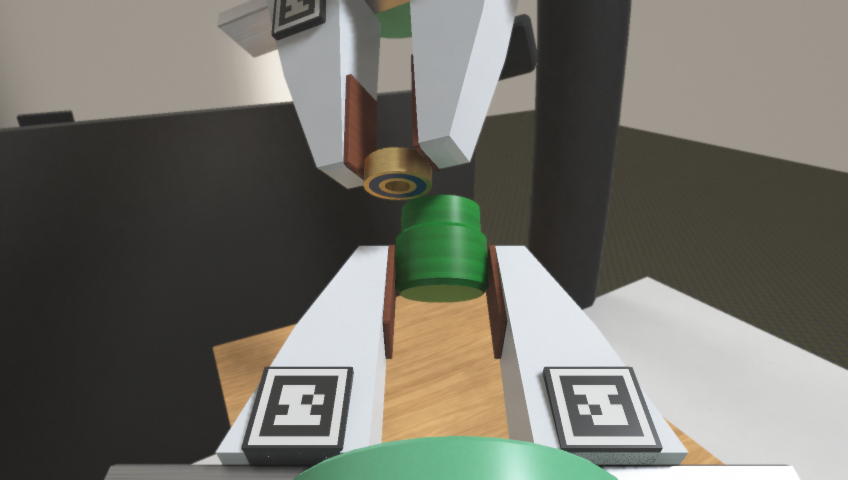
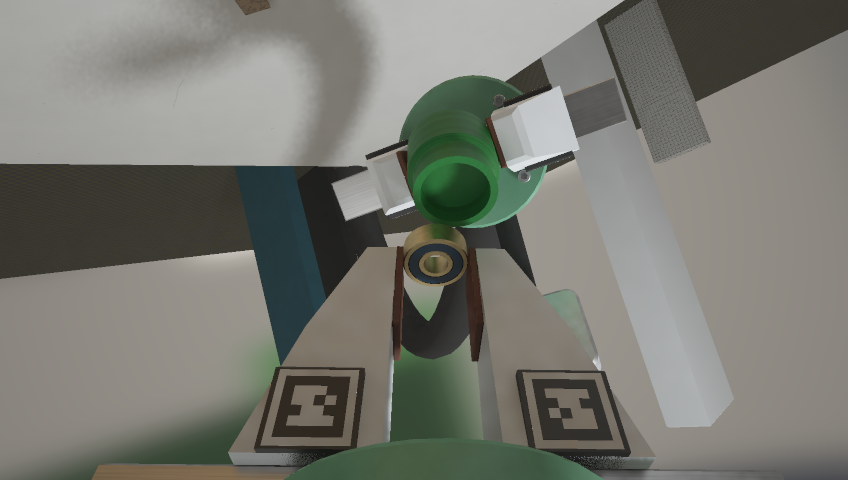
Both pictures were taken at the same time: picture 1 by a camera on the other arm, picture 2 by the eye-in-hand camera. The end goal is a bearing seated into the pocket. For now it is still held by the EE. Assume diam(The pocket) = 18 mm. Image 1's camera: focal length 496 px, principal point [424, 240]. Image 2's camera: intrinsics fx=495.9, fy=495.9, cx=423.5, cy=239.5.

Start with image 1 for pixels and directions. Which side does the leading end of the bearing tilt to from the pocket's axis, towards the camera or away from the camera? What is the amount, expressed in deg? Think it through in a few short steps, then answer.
Leading end at [397, 186]
10 mm back along its center line: [398, 151]
If it were straight, that would be at [398, 151]
The difference has a component of 0.1 px towards the camera
At about 1.89 px/mm, that's 0.1 / 1.89 = 0.1 mm
Its back end leans asin(0.1 / 10) = 1° that way, so its leading end points away from the camera
Answer: away, 1 deg
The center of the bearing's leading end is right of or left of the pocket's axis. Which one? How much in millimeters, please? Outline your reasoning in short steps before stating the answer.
Leading end at [397, 186], pocket at [440, 210]
Gap along the axis ≈ 0.8 mm
Pushed straight in, it lands at [397, 189]
Its miss has a component of 42.9 px left
Scale that way ≈ 3.74 px/mm
Offset = 42.9 / 3.74 = 11.5 mm
Answer: left, 11.5 mm
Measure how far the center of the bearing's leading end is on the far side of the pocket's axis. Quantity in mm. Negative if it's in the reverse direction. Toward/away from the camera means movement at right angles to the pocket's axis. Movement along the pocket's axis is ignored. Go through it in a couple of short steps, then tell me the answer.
Image 1: leading end at [397, 186], pocket at [440, 210]
Image 2: leading end at [435, 248], pocket at [455, 193]
Let g be the gap along the axis, d the offset away from image 1's camera, and s the offset to the right in image 1
s ≈ -11.5 mm
In image 1 it looks 6.3 mm out along the axis: 0.93 g - 0.38 d - 0.02 s = 6.3
In image 2 it looks 14.2 mm out along the axis: 0.57 g - 0.79 d - 0.21 s = 14.2
Solving: g = 0.6 mm, d = -14.5 mm
Answer: -14.5
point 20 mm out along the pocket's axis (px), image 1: [439, 147]
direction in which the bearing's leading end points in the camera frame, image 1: [0.00, 0.95, -0.32]
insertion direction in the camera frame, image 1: [0.00, 0.95, -0.32]
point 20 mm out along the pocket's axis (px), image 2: [461, 244]
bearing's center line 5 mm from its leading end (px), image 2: [435, 260]
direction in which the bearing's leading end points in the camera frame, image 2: [-0.02, -0.64, 0.76]
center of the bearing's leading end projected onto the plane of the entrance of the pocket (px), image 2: [434, 246]
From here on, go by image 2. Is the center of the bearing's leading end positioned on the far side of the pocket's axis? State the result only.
yes
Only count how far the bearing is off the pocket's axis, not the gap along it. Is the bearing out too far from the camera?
Yes
